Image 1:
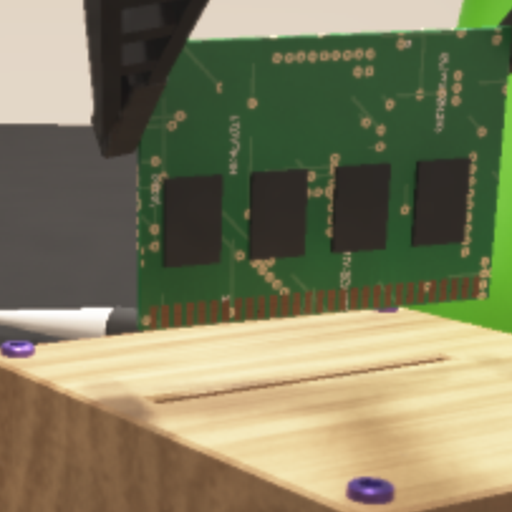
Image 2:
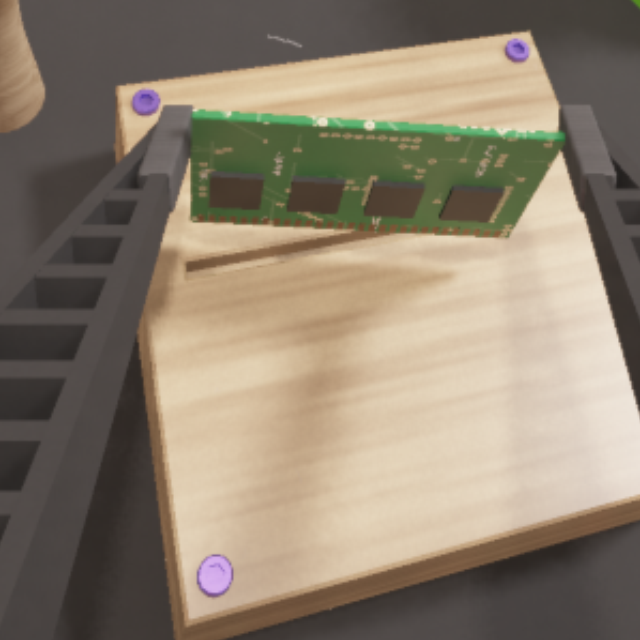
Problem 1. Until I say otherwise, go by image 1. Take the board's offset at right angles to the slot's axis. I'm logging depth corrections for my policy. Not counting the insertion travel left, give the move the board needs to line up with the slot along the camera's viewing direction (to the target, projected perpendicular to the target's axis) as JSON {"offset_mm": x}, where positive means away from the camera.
{"offset_mm": 1.9}
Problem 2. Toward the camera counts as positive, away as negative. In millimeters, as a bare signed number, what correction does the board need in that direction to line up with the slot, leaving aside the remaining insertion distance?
-1.9
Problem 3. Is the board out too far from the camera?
No
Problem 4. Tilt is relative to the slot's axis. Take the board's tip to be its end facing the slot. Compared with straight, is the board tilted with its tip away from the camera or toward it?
It's tilted with its tip away from the camera.
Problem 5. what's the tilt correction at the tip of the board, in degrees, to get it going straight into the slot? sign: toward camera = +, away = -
+3°
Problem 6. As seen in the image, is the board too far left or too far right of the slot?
Too far right
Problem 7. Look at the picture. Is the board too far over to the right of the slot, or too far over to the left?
right
